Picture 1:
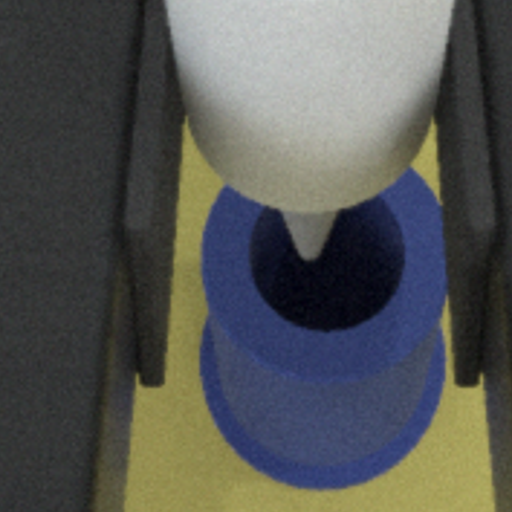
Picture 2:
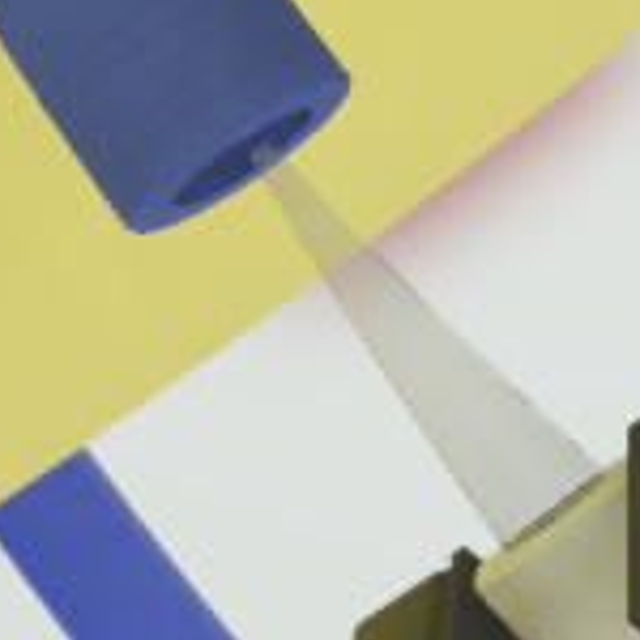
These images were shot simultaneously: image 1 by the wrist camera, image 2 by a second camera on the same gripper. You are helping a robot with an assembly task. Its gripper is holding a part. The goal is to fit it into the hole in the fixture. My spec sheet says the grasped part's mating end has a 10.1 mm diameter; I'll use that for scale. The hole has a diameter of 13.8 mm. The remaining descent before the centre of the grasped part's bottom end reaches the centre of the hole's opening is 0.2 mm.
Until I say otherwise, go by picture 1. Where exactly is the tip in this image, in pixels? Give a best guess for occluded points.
x=309, y=248
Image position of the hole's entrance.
x=326, y=252
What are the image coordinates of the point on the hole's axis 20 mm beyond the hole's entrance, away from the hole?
x=329, y=177
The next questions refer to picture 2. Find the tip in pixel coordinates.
x=259, y=149
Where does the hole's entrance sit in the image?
x=243, y=159
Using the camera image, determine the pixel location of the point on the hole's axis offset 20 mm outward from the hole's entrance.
x=398, y=357
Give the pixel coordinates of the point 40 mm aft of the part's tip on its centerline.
x=583, y=541
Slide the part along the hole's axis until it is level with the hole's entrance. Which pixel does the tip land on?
x=257, y=148
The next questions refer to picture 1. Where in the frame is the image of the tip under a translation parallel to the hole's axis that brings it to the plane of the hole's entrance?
x=309, y=248
